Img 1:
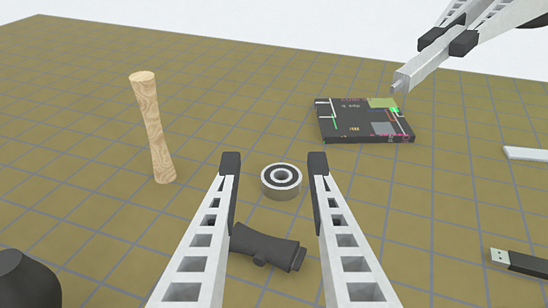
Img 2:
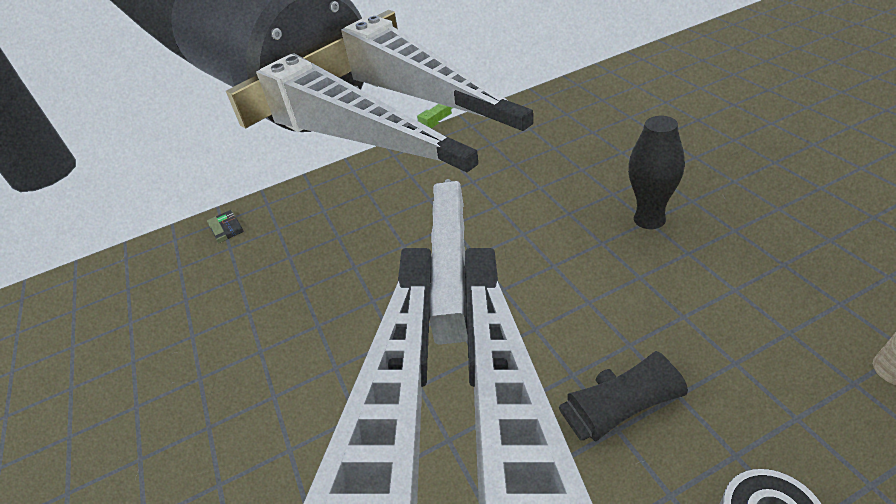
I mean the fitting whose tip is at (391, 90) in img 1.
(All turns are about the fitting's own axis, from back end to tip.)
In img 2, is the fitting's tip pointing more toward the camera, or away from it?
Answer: Away
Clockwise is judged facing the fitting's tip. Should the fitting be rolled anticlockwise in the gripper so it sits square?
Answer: Yes
